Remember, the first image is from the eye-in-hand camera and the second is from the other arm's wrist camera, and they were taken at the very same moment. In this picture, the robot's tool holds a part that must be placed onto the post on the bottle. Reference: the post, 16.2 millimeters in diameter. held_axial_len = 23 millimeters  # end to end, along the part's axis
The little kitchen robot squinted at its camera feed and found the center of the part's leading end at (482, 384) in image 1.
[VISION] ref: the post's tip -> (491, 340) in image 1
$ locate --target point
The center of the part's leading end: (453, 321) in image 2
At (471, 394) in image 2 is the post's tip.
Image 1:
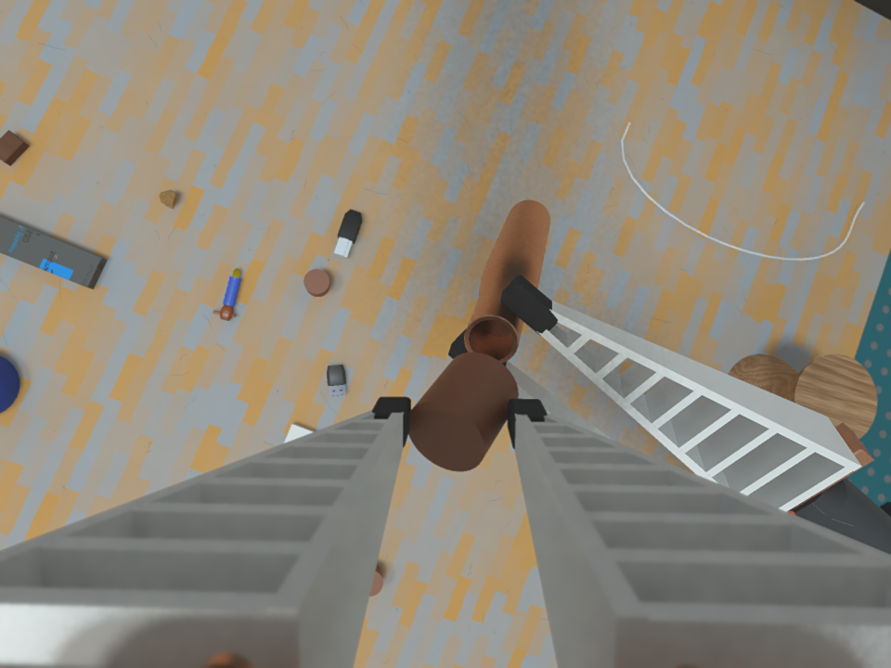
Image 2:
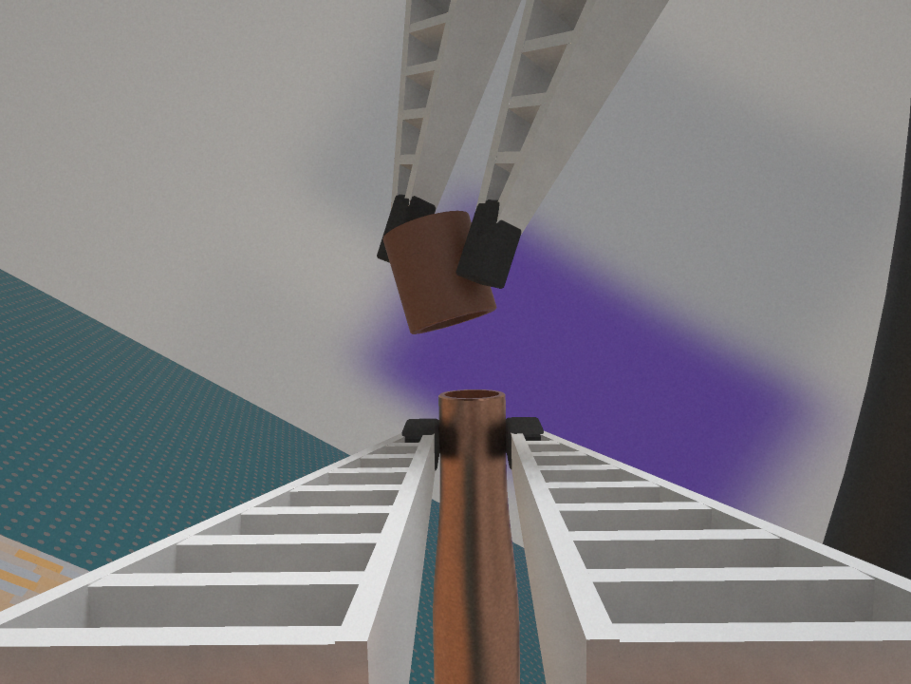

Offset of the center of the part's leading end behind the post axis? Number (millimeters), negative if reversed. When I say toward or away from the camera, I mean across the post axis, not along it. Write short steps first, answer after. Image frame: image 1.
Image 1: leading end at (482, 384), post at (491, 340)
Image 2: leading end at (453, 321), post at (471, 394)
Let g be the gap along the axis, d the offset away from image 1's camera, and s the offset to the right in image 1
s ≈ 1.3 mm
In image 1 it looks 12.1 mm out along the axis: 0.44 g + 0.9 d - 0.01 s = 12.1
In image 2 it looks 17.0 mm out along the axis: 0.99 g - 0.06 d - 0.13 s = 17.0
Solving: g = 17.6 mm, d = 4.8 mm
So: 4.8

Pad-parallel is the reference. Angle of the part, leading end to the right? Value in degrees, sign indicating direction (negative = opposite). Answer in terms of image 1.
24

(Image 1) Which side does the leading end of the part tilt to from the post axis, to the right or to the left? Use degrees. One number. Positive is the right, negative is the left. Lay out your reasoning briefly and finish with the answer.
Leading end at (482, 384)
20 mm back along its center line: (450, 429)
If it were straight, that would be at (470, 424)
The difference has a component of 17.8 px to the left
At about 4.09 px/mm, that's 17.8 / 4.09 = 4.4 mm
Its rear end leans asin(4.4 / 20) = 13° that way, so its leading end points to the right
So: 13

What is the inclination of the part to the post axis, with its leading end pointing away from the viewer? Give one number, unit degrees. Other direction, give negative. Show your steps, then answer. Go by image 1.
Leading end at (482, 384)
20 mm back along its center line: (450, 429)
If it were straight, that would be at (470, 424)
The difference has a component of 13.1 px away from the viewer
At about 3.41 px/mm, that's 13.1 / 3.41 = 3.8 mm
Its rear end leans asin(3.8 / 20) = 11° that way, so its leading end points toward the viewer
So: -11
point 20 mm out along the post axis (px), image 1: (481, 372)
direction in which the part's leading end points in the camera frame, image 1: [0.44, -0.49, 0.75]
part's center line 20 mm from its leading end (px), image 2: (429, 240)
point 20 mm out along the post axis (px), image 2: (470, 311)
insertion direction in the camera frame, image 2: [0.02, 1.00, 0.07]
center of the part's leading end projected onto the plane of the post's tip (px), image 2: (455, 396)
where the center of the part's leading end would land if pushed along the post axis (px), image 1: (490, 356)
